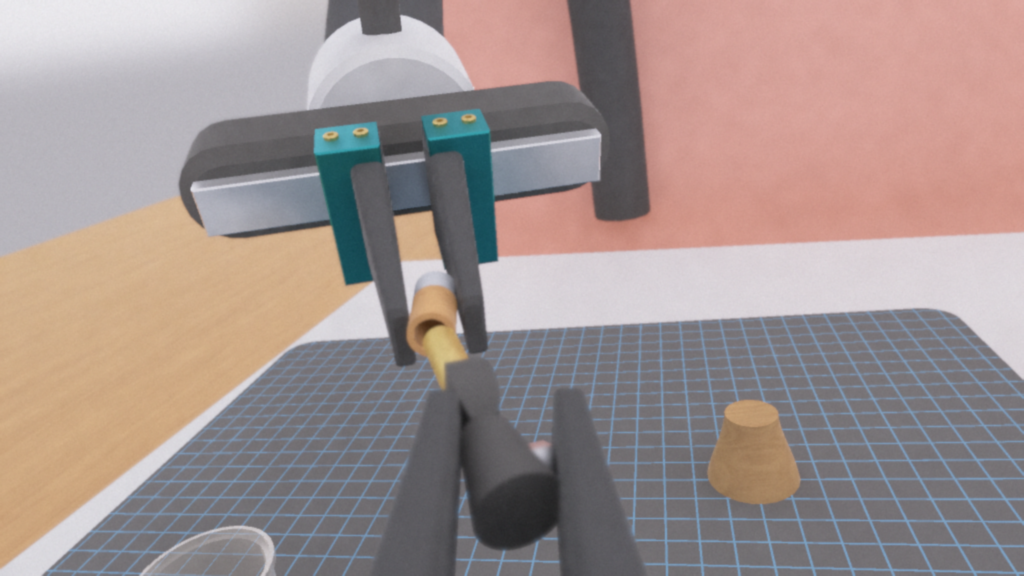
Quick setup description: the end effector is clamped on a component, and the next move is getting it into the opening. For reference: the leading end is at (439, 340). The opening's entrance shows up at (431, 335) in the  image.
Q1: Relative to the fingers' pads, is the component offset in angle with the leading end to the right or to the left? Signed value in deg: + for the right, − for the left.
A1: -18
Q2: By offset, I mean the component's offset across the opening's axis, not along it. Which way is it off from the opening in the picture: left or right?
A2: Right
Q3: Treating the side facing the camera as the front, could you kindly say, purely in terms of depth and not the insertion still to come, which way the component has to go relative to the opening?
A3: Toward the back
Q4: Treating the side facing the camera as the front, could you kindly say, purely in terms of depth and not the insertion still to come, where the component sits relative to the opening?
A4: In front of it
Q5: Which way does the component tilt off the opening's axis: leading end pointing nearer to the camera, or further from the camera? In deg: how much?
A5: nearer, 3°
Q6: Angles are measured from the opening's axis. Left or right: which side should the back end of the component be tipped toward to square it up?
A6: Left
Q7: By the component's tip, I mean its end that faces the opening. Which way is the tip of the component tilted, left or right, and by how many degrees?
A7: Left, 16 degrees
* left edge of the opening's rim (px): (414, 333)
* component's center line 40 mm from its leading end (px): (504, 477)
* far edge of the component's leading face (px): (438, 355)
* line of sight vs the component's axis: 34°
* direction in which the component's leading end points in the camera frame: [-0.33, -0.44, 0.83]
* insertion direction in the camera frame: [-0.07, -0.38, 0.92]
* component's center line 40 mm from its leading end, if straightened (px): (430, 467)
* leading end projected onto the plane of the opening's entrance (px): (441, 321)
